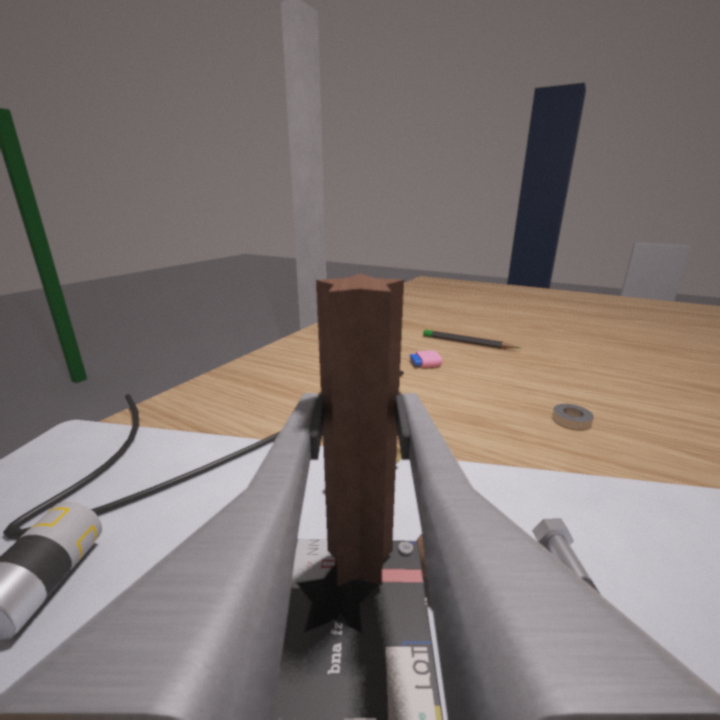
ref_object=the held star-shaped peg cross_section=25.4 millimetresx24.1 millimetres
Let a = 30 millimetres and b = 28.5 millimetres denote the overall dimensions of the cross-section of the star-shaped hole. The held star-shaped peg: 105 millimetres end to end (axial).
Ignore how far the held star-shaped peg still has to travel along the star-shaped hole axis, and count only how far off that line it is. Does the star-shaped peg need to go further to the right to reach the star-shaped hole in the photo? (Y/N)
N

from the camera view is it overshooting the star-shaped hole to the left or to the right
to the right

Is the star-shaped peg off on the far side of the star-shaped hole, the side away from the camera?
Yes

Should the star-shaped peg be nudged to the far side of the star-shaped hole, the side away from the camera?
No

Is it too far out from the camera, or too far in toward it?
Too far out from the camera, 12.3 mm.
